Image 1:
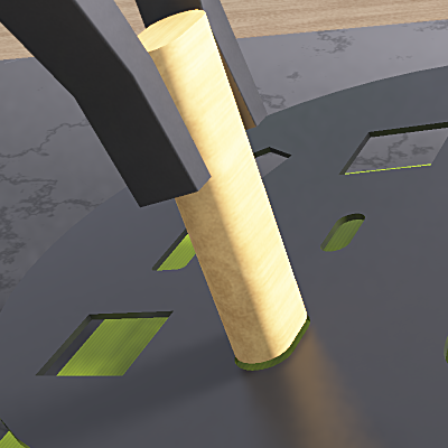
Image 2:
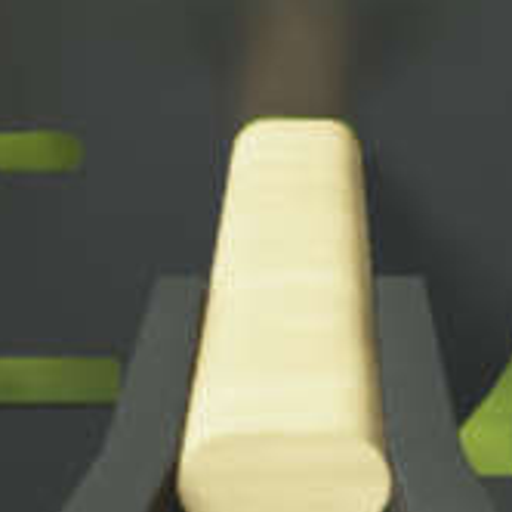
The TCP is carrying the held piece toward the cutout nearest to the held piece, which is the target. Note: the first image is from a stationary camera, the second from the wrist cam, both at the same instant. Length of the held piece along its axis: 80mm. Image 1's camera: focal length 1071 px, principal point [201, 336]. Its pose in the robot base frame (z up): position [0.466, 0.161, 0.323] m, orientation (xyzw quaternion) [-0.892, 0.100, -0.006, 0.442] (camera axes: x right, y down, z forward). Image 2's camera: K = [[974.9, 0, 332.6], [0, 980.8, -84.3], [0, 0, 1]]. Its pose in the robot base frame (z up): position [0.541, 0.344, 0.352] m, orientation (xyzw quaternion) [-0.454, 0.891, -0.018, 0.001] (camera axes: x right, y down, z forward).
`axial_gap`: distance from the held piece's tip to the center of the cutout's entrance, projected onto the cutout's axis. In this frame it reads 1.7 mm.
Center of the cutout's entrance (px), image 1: [272, 339]
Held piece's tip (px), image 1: [271, 334]
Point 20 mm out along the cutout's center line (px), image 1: [248, 273]
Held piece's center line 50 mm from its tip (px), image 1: [207, 157]
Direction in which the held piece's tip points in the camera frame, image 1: [0.33, 0.81, 0.48]
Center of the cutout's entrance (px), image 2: [297, 152]
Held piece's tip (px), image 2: [297, 155]
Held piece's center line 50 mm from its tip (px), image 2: [290, 319]
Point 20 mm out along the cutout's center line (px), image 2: [295, 205]
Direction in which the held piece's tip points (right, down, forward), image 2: [-0.02, -0.25, 0.97]
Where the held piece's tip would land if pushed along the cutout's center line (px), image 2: [297, 151]
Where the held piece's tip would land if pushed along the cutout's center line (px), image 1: [273, 339]

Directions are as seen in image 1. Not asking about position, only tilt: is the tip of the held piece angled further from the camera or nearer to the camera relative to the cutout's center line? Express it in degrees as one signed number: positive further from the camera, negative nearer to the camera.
0
